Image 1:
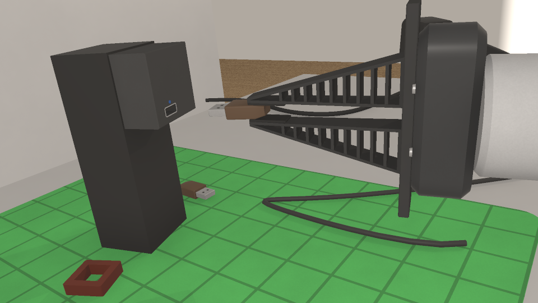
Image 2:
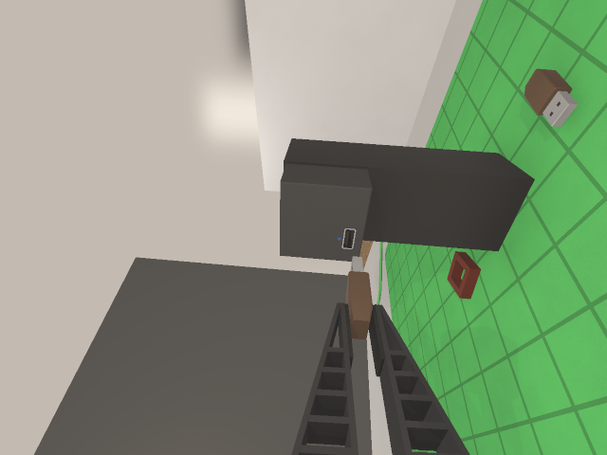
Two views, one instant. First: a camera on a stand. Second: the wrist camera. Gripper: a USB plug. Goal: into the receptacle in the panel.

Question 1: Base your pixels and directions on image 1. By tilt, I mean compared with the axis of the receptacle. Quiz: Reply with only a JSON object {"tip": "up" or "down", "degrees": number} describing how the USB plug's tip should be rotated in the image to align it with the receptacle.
{"tip": "up", "degrees": 2}

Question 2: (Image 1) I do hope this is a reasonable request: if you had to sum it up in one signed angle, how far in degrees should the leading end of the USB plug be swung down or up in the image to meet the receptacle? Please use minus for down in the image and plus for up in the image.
+2°

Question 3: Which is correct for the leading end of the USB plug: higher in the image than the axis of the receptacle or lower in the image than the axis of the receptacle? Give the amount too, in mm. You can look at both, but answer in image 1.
lower, 0.2 mm

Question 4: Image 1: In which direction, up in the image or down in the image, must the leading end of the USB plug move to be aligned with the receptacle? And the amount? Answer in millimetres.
up, 0.2 mm

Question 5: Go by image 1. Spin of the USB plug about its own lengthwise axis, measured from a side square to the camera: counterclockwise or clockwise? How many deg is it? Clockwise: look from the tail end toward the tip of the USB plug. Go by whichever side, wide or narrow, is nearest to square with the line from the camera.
counterclockwise, 17°

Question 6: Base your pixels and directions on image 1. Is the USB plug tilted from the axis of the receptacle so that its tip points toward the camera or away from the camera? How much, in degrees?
0°

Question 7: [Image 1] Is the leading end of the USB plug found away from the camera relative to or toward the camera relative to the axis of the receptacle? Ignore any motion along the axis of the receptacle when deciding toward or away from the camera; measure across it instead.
away

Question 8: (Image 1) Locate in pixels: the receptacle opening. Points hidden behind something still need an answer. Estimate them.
(171, 109)

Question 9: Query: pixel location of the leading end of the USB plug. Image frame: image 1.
(212, 110)

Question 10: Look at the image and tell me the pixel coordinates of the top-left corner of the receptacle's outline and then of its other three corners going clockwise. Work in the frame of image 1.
(165, 108), (175, 103), (176, 110), (166, 116)

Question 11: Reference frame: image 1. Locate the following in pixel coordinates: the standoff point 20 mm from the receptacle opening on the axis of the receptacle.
(198, 109)

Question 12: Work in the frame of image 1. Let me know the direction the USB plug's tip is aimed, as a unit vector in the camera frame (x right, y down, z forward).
[-0.94, 0.00, 0.35]

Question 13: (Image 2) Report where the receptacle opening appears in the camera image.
(348, 239)

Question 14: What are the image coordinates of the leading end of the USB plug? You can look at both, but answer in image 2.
(355, 266)

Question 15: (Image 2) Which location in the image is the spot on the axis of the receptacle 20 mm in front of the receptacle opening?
(350, 262)

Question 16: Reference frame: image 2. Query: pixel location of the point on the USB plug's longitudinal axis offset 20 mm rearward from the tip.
(357, 297)

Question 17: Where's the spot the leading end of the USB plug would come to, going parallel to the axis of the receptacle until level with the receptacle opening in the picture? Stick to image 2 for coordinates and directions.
(352, 233)

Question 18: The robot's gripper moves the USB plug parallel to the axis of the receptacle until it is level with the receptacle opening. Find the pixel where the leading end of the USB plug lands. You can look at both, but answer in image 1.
(174, 110)
